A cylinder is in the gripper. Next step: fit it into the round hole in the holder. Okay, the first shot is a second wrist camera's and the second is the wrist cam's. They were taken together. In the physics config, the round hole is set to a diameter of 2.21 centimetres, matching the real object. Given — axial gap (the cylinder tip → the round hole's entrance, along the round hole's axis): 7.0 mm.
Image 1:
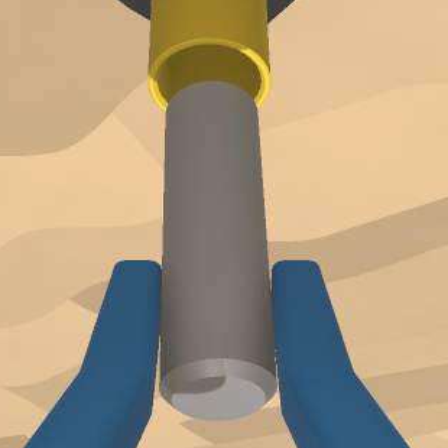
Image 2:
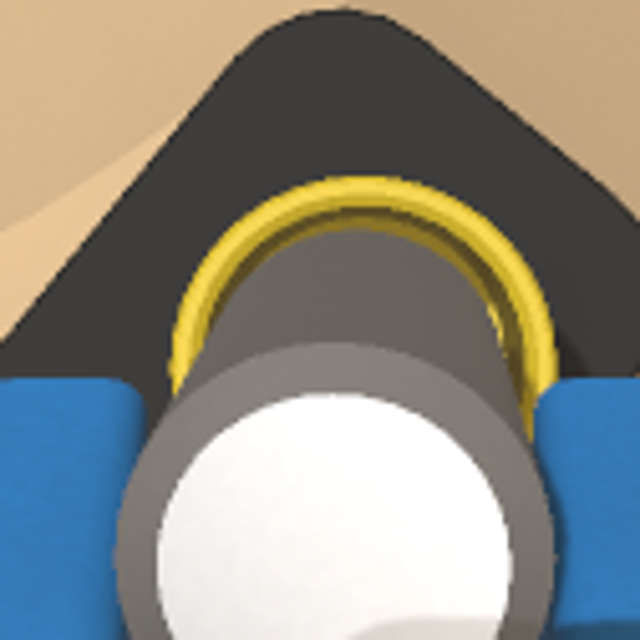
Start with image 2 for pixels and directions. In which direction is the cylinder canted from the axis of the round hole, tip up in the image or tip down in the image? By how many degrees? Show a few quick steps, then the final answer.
Tip at (356,372)
50 mm back along its center line: (341,501)
If it were straight, that would be at (353,401)
The difference has a component of 99.9 px down in the image
At about 20.45 px/mm, that's 99.9 / 20.45 = 4.9 mm
Its rear end leans asin(4.9 / 50) = 6° that way, so its tip points up in the image
So: up, 6°
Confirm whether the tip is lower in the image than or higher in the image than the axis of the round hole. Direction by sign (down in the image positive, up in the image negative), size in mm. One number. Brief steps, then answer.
Tip at (356,372), round hole at (363,367)
Gap along the axis ≈ 7.0 mm
Pushed straight in, it lands at (356,369)
Its miss has a component of 1.8 px down in the image
Scale that way ≈ 14.68 px/mm
Offset = 1.8 / 14.68 = 0.1 mm
So: 0.1
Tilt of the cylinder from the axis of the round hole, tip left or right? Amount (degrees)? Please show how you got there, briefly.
Tip at (356,372)
50 mm back along its center line: (341,501)
If it were straight, that would be at (353,401)
The difference has a component of 12.3 px left
At about 20.65 px/mm, that's 12.3 / 20.65 = 0.6 mm
Its rear end leans asin(0.6 / 50) = 1° that way, so its tip points right
So: right, 1°
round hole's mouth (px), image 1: (209,85)
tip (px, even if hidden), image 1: (211,110)
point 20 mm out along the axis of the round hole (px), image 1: (209,160)
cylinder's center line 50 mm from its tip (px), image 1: (216,310)
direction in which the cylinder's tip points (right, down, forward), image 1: [-0.02, -0.81, 0.59]
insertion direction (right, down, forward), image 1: [-0.01, -0.86, 0.51]
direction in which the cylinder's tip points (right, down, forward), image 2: [0.02, -0.14, 0.99]
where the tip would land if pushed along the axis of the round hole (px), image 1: (211,85)
